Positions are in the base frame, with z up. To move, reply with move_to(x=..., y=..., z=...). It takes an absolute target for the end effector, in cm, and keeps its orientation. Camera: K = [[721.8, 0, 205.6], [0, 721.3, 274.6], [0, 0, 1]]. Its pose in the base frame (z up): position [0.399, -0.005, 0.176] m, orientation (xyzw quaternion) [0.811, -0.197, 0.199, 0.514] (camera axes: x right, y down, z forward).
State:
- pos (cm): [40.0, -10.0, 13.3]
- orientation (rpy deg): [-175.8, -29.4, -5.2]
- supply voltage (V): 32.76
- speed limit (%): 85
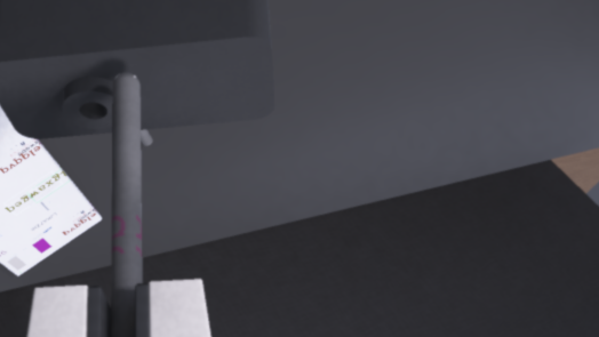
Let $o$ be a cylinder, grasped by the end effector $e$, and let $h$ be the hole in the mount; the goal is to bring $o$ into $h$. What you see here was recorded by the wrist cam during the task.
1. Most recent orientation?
[-175.8, -29.4, -5.2]

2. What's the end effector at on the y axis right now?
-10.0

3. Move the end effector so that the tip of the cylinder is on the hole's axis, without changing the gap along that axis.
move_to(x=39.3, y=-10.9, z=12.9)
